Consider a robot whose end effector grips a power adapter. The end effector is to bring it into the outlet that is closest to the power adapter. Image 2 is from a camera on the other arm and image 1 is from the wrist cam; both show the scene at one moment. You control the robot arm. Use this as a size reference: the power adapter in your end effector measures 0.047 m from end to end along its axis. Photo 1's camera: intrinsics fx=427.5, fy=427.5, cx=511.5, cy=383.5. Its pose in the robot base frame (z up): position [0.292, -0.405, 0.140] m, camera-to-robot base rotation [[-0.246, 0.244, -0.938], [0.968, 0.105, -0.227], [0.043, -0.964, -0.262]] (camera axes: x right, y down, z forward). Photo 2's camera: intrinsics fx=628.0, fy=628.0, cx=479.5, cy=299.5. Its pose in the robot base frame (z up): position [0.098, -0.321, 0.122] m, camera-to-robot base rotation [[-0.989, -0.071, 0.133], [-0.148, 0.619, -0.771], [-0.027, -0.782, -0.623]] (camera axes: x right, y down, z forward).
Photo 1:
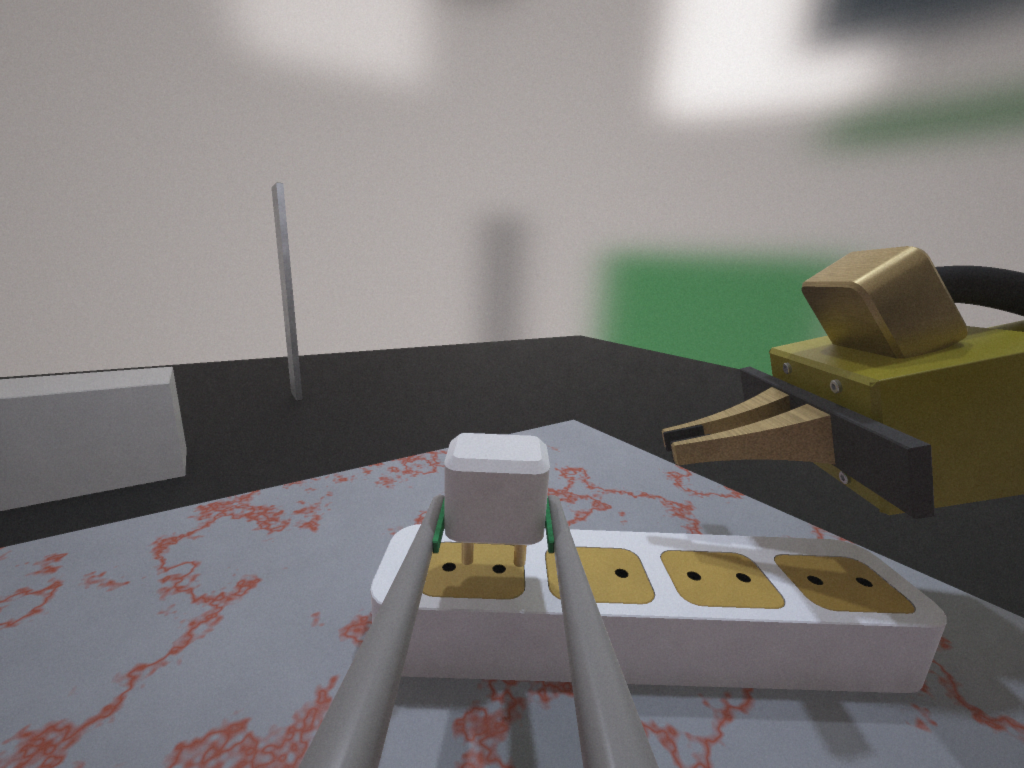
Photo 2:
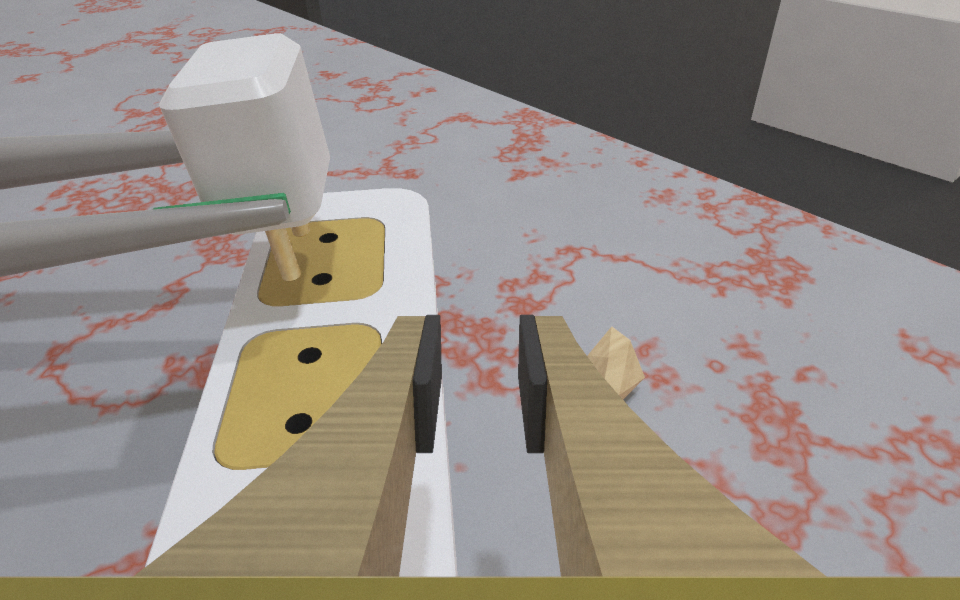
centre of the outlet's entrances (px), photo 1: (474, 567)
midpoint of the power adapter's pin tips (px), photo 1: (493, 562)
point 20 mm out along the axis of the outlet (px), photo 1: (475, 521)
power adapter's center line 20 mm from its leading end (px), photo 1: (495, 516)
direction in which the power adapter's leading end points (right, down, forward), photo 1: [-0.05, 0.94, 0.33]
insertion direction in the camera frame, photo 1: [-0.04, 0.96, 0.26]
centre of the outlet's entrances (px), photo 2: (325, 257)
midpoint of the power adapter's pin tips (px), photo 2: (297, 254)
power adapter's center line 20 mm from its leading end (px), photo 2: (272, 181)
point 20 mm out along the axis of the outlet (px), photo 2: (310, 189)
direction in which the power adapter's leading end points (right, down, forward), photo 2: [0.10, 0.77, 0.63]
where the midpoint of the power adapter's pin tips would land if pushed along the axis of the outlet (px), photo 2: (302, 275)
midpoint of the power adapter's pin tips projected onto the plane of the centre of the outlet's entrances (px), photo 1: (492, 577)
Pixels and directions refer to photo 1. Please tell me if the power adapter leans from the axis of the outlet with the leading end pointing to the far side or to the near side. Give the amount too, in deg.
far side, 4.1°
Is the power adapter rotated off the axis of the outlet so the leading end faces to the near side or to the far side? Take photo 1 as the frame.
far side
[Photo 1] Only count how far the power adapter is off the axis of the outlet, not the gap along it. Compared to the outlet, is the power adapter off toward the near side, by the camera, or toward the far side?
Toward the near side, 5.3 mm.
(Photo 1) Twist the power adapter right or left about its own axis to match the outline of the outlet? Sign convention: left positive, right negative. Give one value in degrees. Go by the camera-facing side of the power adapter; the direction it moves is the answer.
0.0
